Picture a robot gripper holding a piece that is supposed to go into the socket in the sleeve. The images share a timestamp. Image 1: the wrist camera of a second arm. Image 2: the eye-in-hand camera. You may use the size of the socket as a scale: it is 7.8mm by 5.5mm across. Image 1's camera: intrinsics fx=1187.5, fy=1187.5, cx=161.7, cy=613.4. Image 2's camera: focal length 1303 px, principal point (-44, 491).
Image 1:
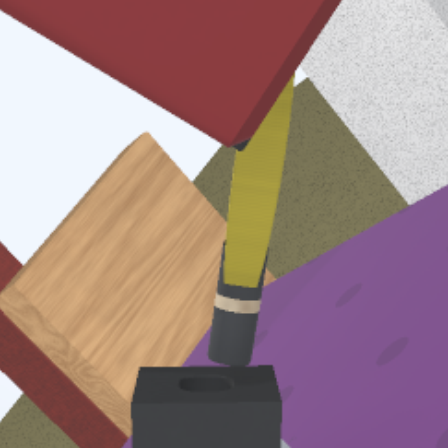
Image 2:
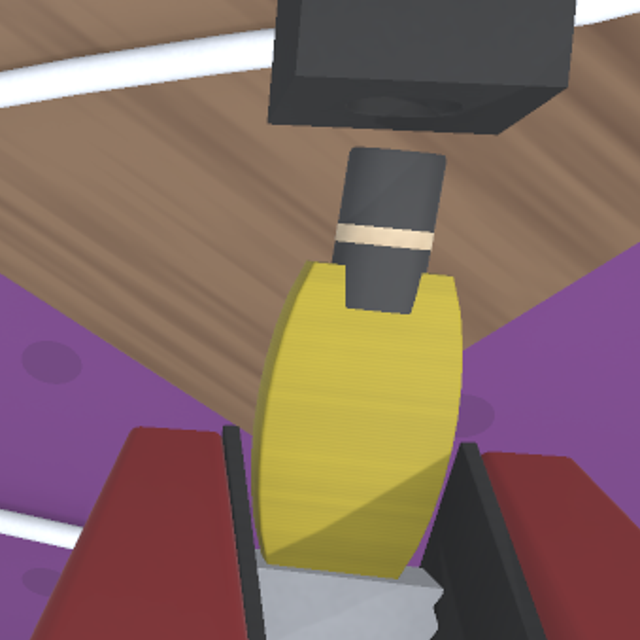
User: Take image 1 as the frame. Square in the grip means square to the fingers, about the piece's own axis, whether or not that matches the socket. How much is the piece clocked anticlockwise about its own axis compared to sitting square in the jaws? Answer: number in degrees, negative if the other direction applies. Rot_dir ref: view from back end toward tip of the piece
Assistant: 0
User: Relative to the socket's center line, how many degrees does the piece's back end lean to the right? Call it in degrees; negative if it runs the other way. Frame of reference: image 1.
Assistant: +8
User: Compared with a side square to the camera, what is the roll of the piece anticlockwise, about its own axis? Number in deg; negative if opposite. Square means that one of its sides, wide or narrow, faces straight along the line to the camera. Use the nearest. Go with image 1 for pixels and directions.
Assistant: 0
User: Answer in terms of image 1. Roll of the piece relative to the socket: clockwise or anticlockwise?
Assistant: Clockwise
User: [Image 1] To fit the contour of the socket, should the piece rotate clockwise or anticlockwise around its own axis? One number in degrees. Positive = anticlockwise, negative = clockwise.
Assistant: +3
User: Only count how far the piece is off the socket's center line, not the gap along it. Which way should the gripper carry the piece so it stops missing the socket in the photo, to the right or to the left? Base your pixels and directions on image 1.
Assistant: It should carry it to the left.
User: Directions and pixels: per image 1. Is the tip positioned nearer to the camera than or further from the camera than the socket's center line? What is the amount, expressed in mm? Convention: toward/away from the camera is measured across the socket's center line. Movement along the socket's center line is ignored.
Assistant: 0.4 mm further
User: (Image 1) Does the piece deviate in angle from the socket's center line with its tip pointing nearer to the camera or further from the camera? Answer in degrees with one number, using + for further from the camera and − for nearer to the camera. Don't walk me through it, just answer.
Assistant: +3
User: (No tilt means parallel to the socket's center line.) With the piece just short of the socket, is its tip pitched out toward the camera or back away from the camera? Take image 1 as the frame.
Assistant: Back away from the camera
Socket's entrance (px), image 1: (206, 383)
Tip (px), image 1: (229, 357)
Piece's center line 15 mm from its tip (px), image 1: (251, 208)
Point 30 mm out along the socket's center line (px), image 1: (204, 69)
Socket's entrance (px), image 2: (403, 107)
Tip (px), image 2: (398, 151)
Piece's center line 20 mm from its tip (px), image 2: (352, 423)
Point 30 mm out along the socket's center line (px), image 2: (364, 531)
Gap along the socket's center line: 2.6 mm
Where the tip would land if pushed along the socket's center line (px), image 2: (401, 115)
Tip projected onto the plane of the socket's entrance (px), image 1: (229, 382)
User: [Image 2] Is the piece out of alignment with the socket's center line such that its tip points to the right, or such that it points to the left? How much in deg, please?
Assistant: 4 degrees right
